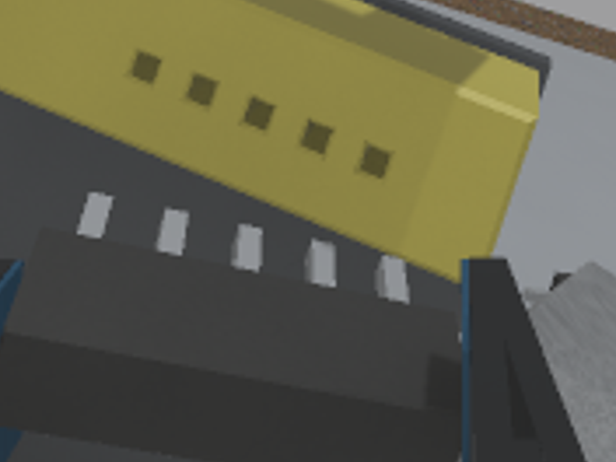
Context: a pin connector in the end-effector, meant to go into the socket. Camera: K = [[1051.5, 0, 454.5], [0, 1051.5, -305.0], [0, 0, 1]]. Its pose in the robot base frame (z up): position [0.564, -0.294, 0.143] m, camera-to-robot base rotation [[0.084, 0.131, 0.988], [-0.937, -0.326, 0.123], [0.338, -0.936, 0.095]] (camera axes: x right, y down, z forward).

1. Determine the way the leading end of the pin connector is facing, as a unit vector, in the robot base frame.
[0.93, 0.30, 0.19]

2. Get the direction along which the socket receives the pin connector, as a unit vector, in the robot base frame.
[1.00, 0.00, 0.00]

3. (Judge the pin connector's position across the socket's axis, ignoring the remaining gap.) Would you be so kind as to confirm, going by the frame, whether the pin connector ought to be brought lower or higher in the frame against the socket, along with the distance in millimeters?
Higher, 7 mm

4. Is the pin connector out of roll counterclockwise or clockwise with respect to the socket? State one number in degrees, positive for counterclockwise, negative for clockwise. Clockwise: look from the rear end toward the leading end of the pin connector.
1

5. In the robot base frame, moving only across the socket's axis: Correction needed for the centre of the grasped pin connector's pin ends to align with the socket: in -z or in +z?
+z

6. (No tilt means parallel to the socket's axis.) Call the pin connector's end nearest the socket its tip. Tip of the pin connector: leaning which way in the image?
Left

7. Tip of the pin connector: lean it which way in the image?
Right

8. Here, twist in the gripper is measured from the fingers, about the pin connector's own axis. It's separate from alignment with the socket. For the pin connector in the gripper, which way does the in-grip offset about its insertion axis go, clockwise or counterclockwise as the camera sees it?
clockwise

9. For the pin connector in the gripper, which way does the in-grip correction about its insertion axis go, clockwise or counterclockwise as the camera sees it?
counterclockwise

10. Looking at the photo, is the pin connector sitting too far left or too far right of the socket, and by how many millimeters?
Too far right, 5 mm

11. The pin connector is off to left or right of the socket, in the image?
Right

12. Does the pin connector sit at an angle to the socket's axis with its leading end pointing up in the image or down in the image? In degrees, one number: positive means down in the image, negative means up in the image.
-16

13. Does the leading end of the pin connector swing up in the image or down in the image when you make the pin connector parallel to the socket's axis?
down

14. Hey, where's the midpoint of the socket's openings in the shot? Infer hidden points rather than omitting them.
(257, 115)

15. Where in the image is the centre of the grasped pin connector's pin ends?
(247, 236)

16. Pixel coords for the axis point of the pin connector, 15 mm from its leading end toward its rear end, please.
(239, 342)

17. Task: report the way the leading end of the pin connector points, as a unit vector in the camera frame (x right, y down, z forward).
[-0.14, -0.16, 0.98]

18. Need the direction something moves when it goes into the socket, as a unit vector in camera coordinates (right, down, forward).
[0.08, 0.13, 0.99]

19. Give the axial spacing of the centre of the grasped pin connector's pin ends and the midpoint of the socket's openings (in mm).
20

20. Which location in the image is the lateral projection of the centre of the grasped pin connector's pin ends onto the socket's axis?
(207, 163)

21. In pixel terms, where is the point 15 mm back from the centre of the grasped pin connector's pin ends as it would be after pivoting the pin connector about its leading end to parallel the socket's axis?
(202, 297)

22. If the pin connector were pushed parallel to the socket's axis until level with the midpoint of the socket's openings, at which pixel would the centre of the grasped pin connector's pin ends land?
(291, 176)

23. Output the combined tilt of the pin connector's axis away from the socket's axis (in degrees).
21
